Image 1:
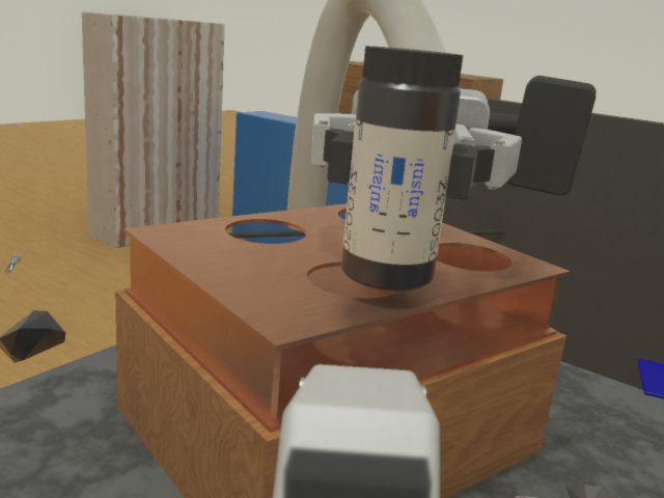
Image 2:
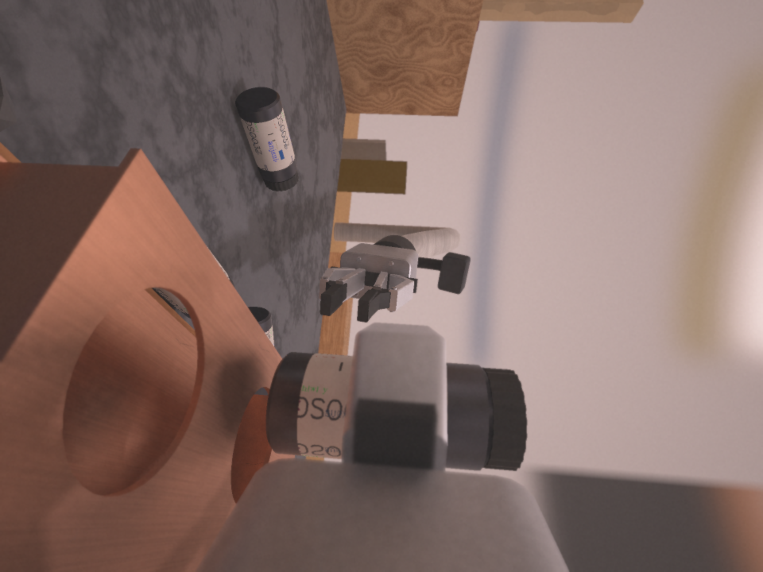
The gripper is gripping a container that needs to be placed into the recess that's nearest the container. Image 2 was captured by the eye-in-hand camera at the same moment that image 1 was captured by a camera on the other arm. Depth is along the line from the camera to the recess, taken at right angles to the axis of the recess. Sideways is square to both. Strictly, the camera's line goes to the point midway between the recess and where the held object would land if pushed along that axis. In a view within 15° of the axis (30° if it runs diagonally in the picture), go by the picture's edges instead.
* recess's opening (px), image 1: (355, 278)
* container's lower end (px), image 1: (386, 274)
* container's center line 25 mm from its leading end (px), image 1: (393, 221)
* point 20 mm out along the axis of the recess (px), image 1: (359, 238)
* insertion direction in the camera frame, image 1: [-0.09, 0.94, 0.32]
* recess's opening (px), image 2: (256, 443)
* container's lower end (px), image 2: (282, 400)
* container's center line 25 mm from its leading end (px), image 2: (339, 404)
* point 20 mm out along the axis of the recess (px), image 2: (304, 447)
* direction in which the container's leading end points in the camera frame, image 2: [-1.00, -0.06, 0.06]
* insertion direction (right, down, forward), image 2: [-1.00, -0.06, 0.06]
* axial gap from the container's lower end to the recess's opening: 8 mm
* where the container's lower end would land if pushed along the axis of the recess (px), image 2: (264, 399)
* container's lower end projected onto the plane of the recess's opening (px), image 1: (384, 290)
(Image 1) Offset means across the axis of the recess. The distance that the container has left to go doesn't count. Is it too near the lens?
Yes
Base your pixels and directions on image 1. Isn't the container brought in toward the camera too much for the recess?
Yes
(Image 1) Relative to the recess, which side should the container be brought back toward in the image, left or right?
Left
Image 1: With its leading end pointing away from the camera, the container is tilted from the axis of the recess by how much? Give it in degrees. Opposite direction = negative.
0.0
